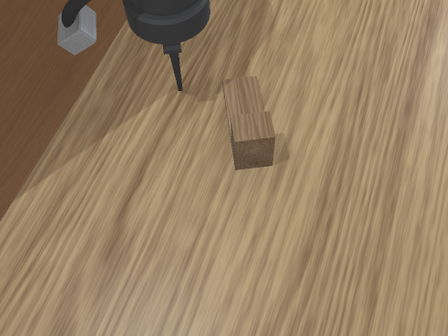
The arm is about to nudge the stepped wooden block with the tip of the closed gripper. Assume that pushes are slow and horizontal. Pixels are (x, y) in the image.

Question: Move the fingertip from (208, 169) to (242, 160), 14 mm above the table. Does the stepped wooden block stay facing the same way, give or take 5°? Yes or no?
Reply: No
